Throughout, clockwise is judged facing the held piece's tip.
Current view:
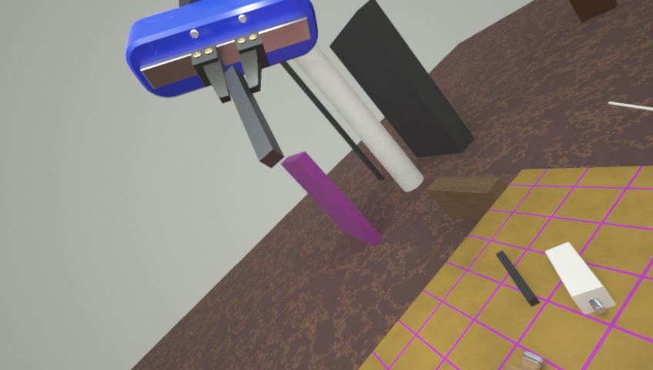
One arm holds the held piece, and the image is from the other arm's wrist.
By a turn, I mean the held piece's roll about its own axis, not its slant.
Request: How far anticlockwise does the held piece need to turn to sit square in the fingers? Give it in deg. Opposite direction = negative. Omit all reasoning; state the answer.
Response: -25

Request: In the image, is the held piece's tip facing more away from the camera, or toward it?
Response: toward

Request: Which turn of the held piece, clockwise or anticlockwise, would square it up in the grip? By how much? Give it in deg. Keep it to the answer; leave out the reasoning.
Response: clockwise, 25°
